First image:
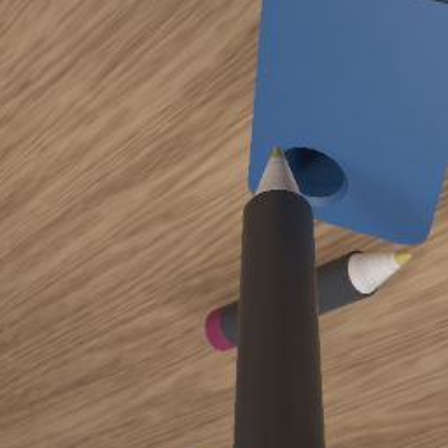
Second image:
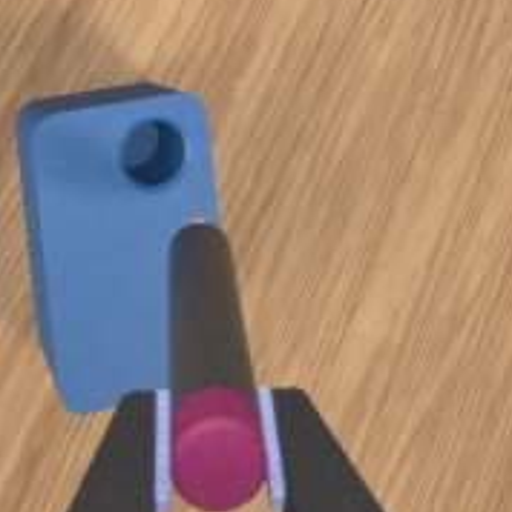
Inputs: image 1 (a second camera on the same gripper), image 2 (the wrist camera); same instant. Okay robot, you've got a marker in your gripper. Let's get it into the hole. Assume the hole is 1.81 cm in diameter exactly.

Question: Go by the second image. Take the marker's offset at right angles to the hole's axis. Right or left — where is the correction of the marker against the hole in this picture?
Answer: Left

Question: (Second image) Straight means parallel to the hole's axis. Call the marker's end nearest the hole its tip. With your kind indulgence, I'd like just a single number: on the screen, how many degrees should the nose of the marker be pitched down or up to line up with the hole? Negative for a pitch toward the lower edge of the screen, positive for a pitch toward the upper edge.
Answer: -9°

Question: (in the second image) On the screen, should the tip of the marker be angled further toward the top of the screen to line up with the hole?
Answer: No

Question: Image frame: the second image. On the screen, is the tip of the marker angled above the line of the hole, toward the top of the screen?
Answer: Yes

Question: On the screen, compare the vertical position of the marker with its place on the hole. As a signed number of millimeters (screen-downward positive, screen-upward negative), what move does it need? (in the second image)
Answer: -16 mm

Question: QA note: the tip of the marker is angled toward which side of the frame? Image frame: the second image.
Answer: Right

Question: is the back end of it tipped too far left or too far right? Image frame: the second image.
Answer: left
